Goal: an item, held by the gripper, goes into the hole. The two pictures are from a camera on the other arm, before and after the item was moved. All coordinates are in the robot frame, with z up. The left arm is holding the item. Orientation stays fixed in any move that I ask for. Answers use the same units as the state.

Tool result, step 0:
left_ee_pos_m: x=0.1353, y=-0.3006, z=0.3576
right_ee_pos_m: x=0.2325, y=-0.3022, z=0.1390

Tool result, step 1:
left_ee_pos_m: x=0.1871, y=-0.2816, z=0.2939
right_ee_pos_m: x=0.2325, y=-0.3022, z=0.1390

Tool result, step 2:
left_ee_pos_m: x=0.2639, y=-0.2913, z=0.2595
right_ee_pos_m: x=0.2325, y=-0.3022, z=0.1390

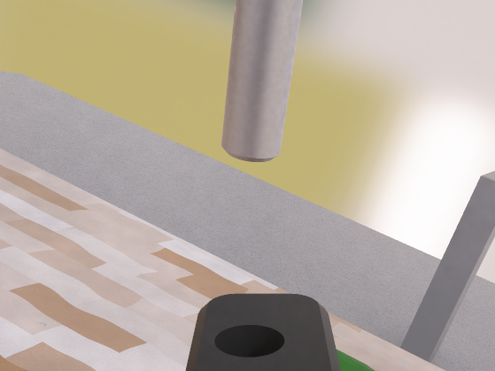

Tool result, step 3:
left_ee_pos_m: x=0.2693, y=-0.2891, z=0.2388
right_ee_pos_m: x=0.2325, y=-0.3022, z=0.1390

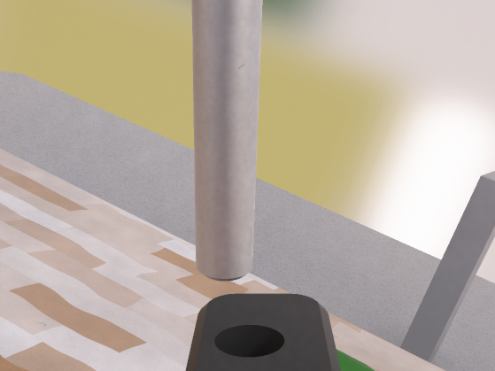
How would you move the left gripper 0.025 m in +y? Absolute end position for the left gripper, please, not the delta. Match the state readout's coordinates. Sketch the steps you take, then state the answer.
Now at x=0.2693, y=-0.2891, z=0.2388
Move by x=0.0000, y=0.0250, z=0.0000
x: 0.2693 + 0.0000 = 0.2693
y: -0.2891 + 0.0250 = -0.2641
z: 0.2388 + 0.0000 = 0.2388
So: x=0.2693, y=-0.2641, z=0.2388
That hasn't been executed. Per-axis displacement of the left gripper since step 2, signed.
x=0.0054, y=0.0022, z=-0.0207
